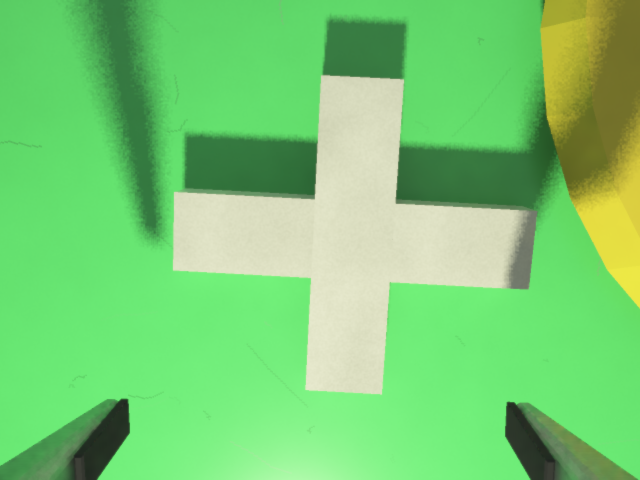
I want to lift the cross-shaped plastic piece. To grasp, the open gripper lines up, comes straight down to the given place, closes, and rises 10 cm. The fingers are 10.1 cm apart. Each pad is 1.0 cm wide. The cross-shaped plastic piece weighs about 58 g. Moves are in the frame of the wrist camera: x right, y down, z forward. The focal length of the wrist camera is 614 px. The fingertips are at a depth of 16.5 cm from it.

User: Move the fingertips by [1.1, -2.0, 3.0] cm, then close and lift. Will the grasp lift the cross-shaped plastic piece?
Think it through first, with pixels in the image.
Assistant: Open fingertips: [192, 327] and [511, 328]
Their height above the table: 0.8 cm
Way in: clear.
The fingers overlap it by 0.6 cm from their tips.
Width at the pads: 2.3 cm
Once gripped, the pads press on it head-on.
Weight: about 58 g
Center of mass: [351, 237], 2.9 cm horizontally from the middle of where it's gripped
The pads can hold that.
Answer: Yes

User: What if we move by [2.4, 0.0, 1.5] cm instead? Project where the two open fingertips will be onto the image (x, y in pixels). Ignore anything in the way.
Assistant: [225, 400] and [570, 403]

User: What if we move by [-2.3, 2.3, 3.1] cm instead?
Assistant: [86, 458] and [402, 461]
